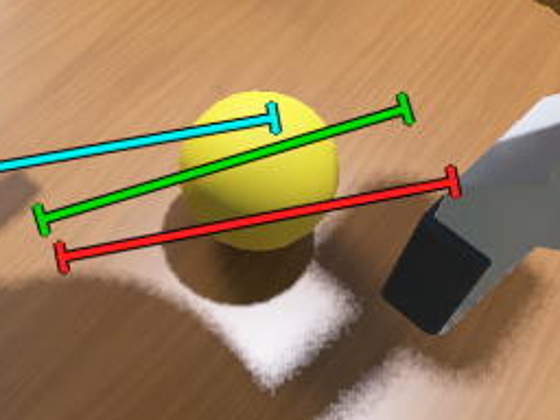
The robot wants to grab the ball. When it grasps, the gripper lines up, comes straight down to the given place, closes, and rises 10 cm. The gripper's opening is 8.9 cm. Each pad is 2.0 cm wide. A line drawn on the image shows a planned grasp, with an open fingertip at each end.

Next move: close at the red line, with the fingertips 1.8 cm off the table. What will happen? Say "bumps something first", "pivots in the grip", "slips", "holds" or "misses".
holds
